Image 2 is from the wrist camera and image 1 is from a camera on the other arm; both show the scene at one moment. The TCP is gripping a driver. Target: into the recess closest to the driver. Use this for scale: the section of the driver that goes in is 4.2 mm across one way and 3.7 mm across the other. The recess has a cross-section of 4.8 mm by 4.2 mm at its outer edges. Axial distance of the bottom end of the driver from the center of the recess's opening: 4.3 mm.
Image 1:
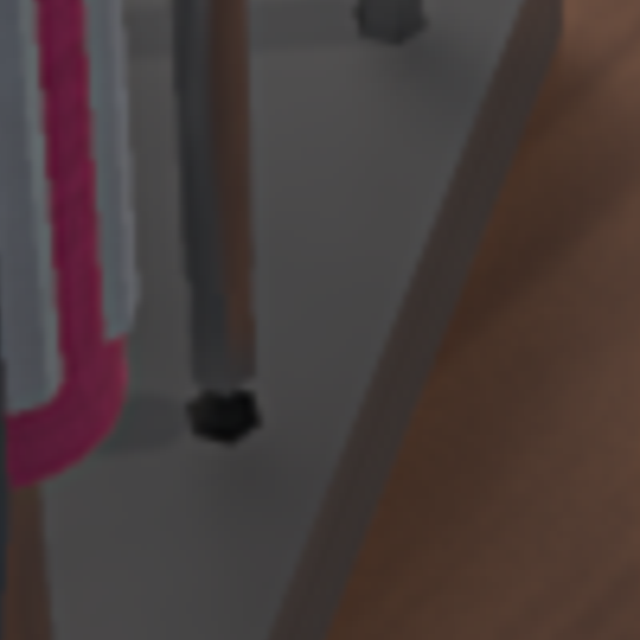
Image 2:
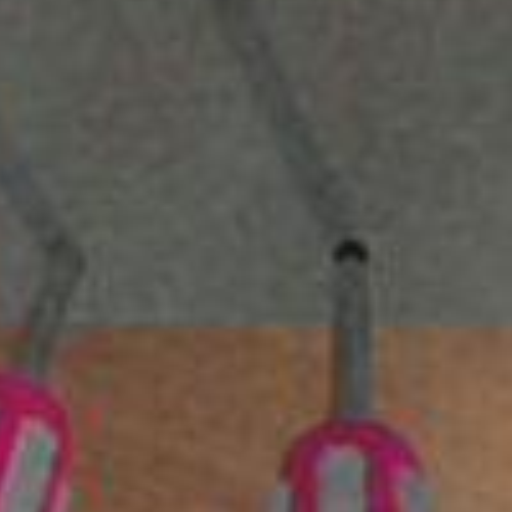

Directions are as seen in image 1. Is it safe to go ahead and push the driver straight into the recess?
Yes. It's lined up and straight, so push it straight in.
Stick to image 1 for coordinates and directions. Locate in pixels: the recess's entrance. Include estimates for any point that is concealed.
(223,414)
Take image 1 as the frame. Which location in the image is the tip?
(222,370)
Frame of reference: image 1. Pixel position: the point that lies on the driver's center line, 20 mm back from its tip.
(214,154)
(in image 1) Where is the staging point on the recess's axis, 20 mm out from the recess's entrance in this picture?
(216,202)
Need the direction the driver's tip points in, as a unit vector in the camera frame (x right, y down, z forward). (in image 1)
[0.00, 0.64, 0.77]
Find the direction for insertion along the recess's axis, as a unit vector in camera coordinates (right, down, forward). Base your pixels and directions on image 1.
[0.00, 0.65, 0.76]
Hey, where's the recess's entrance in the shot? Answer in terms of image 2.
(350,258)
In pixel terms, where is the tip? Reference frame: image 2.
(350,272)
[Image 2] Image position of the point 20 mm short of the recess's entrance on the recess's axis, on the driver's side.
(350,330)
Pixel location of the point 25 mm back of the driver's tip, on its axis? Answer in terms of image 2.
(350,367)
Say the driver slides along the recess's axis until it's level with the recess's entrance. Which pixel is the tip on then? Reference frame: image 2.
(350,258)
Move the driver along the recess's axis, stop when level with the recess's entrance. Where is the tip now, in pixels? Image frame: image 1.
(223,414)
